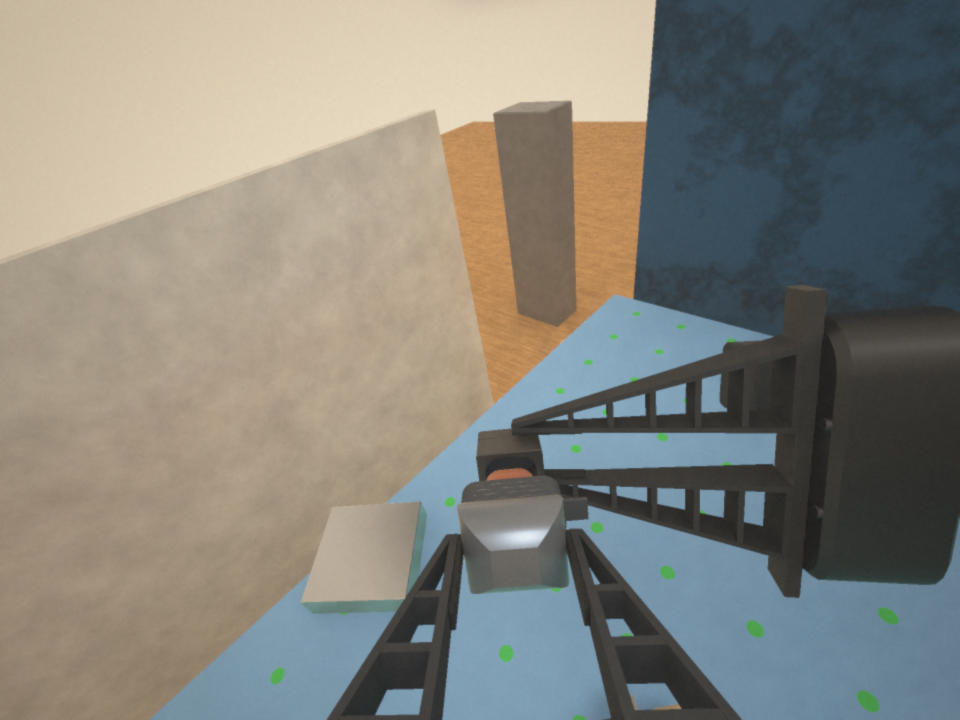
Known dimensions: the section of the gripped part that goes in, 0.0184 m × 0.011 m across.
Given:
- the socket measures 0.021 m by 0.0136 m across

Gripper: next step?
It's lined up and straight, so slide it straight in.
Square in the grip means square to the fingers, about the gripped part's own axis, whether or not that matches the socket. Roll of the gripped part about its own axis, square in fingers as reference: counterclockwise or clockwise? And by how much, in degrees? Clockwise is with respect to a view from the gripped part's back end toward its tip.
3° counterclockwise
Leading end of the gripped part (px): (510, 481)
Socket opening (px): (511, 474)
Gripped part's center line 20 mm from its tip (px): (512, 512)
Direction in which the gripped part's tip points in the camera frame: [0.04, -0.26, 0.97]
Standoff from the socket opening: 0.007 m
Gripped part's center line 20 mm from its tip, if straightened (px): (512, 512)
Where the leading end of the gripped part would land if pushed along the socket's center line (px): (509, 472)
